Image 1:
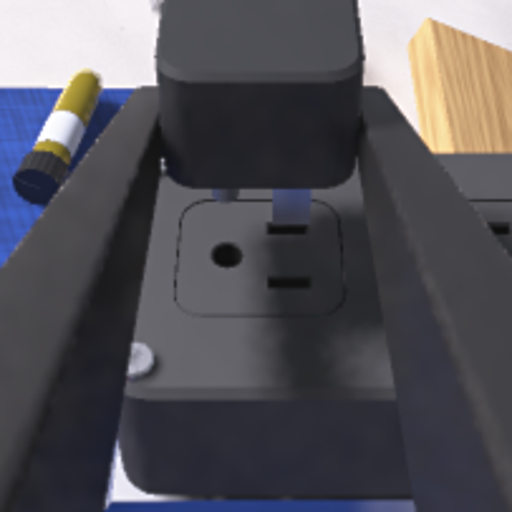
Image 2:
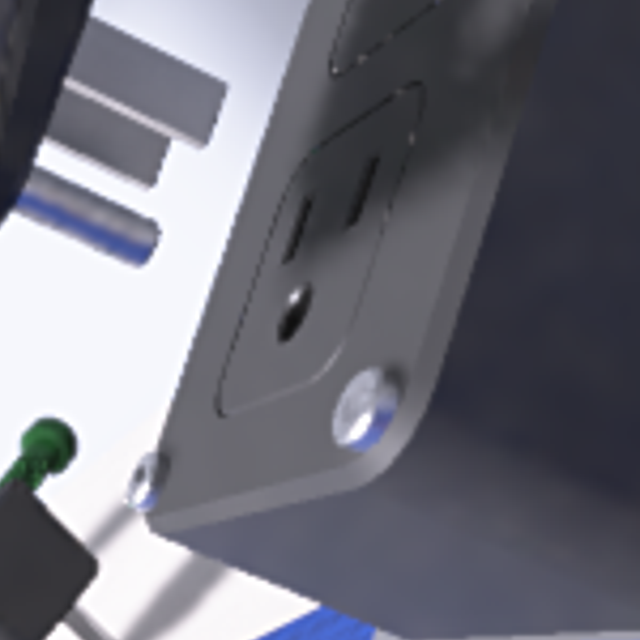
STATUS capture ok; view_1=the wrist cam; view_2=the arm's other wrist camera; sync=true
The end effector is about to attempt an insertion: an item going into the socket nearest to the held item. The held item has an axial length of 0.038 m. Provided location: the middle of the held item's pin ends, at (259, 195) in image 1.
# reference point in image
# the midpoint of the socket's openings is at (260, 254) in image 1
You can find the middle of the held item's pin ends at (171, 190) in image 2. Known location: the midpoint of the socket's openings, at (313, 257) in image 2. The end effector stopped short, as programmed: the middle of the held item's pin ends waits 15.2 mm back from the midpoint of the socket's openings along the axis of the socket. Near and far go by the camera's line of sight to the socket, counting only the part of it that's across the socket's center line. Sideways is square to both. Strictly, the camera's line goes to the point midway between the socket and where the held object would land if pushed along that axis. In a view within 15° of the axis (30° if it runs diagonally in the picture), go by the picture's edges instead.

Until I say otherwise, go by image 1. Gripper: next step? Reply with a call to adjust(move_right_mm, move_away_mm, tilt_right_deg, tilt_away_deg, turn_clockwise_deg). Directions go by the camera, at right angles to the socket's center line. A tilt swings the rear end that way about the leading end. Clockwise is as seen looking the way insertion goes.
adjust(0.0, -0.3, 0, 0, 0)
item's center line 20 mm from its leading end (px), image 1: (259, 106)
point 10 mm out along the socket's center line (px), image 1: (260, 217)
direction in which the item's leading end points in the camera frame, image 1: [0.00, 0.76, 0.65]
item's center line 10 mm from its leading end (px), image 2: (75, 144)
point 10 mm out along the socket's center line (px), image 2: (221, 213)
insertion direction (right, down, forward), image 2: [0.90, 0.36, 0.24]
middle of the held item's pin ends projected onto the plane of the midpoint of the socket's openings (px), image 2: (311, 258)
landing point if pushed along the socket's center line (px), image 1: (259, 253)
